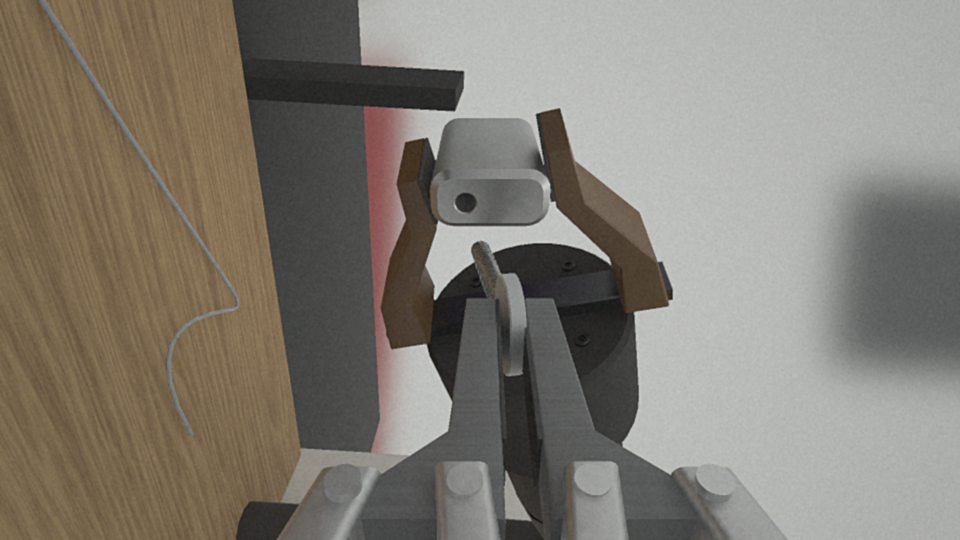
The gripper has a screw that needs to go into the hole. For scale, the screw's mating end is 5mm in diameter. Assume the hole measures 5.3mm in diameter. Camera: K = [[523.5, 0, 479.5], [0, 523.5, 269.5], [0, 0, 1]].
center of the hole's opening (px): (465, 203)
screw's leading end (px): (480, 248)
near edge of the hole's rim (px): (465, 193)
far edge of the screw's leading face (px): (479, 257)
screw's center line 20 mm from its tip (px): (495, 289)
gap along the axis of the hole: 1.2 mm
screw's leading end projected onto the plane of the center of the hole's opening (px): (480, 246)

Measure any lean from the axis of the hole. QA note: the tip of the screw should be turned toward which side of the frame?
Right

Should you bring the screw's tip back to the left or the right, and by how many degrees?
The right, 10°

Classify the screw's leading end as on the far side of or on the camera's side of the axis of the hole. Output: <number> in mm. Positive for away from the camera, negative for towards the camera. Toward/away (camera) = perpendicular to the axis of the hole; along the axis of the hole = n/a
+11.9

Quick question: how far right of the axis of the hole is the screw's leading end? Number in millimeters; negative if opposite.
+3.9

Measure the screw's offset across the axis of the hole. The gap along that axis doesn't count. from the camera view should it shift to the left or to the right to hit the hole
to the left

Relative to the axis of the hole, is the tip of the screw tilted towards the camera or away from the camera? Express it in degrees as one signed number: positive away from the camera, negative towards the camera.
+2
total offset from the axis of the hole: 12.5 mm
